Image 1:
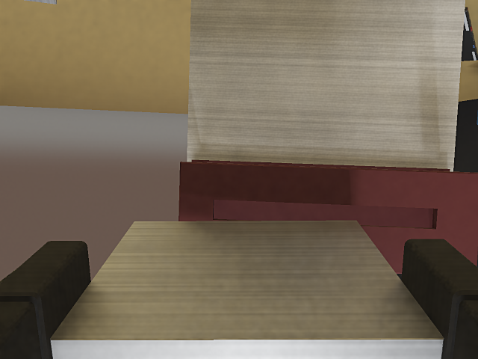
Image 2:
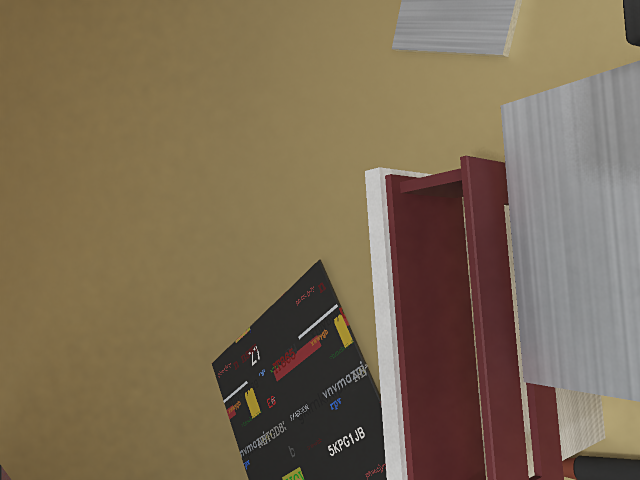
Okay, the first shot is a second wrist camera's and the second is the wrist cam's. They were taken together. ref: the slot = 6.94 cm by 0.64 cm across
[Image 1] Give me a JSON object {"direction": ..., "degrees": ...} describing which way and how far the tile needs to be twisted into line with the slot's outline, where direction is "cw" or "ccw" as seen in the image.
{"direction": "cw", "degrees": 2.3}

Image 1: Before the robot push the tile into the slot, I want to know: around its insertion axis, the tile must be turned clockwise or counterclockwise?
Clockwise

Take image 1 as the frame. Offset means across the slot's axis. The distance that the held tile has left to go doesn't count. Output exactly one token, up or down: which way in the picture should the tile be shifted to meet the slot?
up

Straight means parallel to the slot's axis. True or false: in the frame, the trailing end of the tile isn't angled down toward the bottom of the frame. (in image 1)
False

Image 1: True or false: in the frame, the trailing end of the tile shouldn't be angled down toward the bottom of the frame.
True

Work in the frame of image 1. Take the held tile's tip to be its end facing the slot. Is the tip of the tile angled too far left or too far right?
Too far left

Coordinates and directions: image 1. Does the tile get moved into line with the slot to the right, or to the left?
right

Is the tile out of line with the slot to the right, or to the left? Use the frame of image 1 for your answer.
left

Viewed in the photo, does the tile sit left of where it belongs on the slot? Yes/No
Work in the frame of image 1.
Yes
